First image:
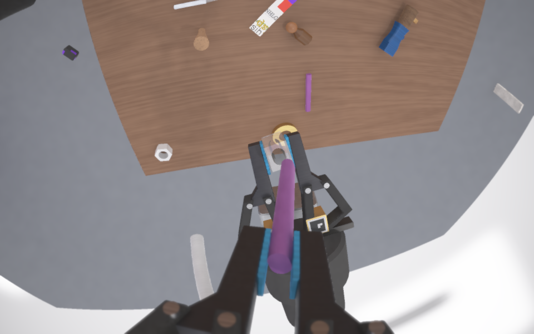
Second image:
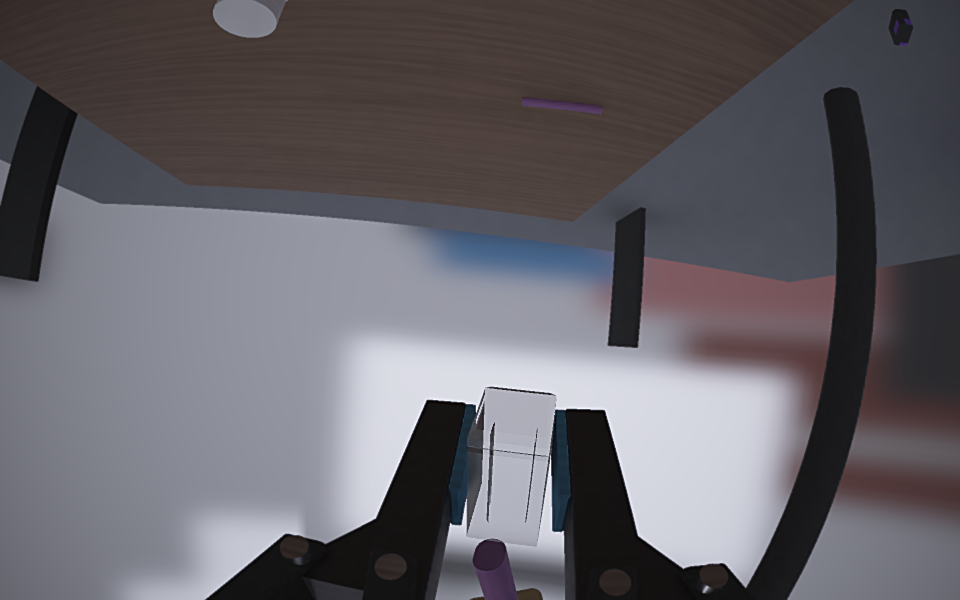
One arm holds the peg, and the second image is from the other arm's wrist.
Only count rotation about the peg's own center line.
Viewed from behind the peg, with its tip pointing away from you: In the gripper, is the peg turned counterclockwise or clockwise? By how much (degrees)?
Counterclockwise, 22°
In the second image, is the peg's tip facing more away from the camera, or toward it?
Toward
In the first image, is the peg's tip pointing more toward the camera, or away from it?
Away
